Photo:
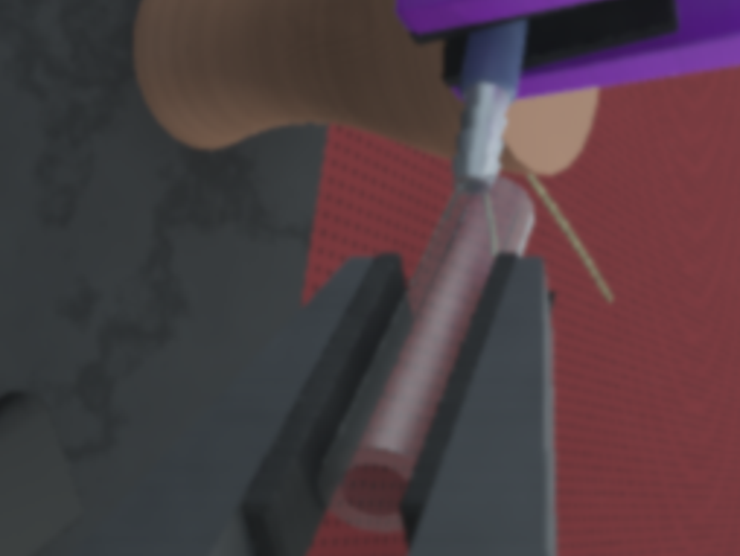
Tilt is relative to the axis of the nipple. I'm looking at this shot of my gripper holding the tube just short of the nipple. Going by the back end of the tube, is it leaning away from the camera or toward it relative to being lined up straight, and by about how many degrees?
Toward the camera, 25°
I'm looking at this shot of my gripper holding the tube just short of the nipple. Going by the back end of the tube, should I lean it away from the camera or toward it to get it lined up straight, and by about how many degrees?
Away from the camera, 25°
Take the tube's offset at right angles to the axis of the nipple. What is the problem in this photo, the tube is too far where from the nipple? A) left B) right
B
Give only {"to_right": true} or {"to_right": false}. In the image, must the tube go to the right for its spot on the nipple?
{"to_right": false}
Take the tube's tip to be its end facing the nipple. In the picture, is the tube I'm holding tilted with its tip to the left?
No
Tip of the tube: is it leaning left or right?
Right.
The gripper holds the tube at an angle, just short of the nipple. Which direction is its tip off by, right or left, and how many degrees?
Right, 8 degrees
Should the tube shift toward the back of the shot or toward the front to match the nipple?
Toward the front
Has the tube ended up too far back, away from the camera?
Yes
